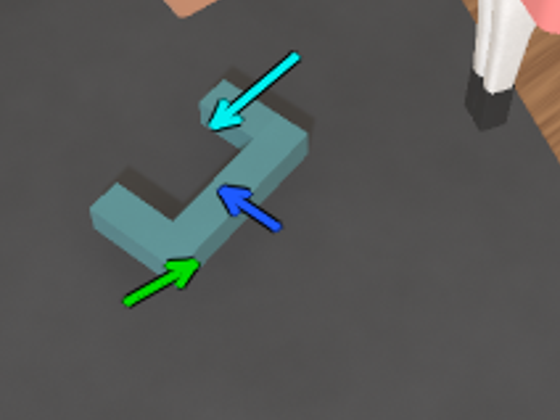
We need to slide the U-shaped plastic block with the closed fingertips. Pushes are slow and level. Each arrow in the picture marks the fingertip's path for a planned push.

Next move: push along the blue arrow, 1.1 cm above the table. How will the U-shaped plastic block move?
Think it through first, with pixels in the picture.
The push goes from (276, 226) to (223, 190).
In the picture, it goes mostly left.
The center of mass is at (212, 187). Projected to the push's height, it's at (211, 182).
The push's line passes through the center of mass.
Pushing left, through the center of mass, slides it with almost no turn.
Answer: It slides along with almost no turn.
